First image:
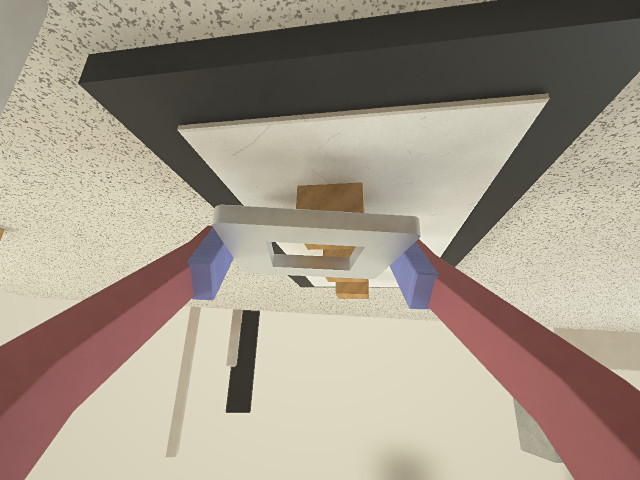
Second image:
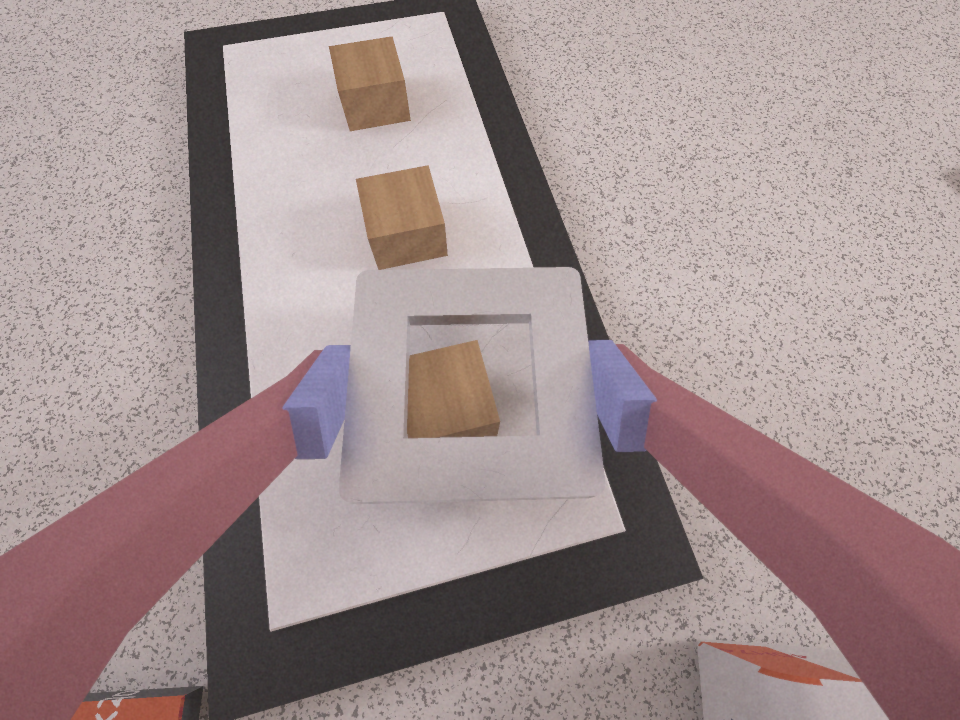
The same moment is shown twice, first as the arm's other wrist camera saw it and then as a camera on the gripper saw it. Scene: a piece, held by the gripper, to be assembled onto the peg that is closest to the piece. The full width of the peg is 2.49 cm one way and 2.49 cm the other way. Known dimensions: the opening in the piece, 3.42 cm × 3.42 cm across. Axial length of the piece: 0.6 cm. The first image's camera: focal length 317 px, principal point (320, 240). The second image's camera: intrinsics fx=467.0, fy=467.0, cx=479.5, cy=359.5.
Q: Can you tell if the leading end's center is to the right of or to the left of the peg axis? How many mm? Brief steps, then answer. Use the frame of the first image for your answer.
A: Leading end at (314, 243), peg at (332, 239)
Gap along the axis ≈ 1.3 mm
Pushed straight on, it lands at (314, 240)
Its miss has a component of 18.3 px left
Scale that way ≈ 2.5 px/mm
Offset = 18.3 / 2.5 = 7.3 mm
Final answer: Left, 7.3 mm
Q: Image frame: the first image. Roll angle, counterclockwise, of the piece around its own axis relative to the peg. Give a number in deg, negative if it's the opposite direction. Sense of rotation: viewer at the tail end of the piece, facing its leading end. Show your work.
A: Across its leading end, its midline runs from (232, 239) to (392, 247)
Matched to the peg, that would run from (238, 245) to (396, 241)
So it's rolled about 13° clockwise
Final answer: -13
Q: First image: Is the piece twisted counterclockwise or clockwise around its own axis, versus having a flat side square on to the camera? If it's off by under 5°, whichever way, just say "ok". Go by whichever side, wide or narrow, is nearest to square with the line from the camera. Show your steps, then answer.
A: Across its leading end, its midline runs from (232, 239) to (392, 247)
Square to the camera, that would run from (233, 240) to (393, 246)
So it's rolled about 2° clockwise
Final answer: ok
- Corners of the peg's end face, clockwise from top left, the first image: (294, 229), (363, 227), (364, 248), (307, 249)
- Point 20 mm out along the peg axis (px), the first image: (331, 289)
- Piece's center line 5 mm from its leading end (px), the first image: (313, 255)
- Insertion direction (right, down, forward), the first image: [0.03, -0.94, 0.33]
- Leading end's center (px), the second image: (470, 380)
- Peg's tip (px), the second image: (444, 389)
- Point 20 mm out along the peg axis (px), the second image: (440, 363)
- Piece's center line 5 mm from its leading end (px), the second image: (470, 374)
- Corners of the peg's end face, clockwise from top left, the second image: (392, 359), (477, 339), (500, 421), (409, 444)
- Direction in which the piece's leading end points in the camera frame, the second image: [-0.01, 0.37, 0.93]
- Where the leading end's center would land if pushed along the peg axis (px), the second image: (470, 381)
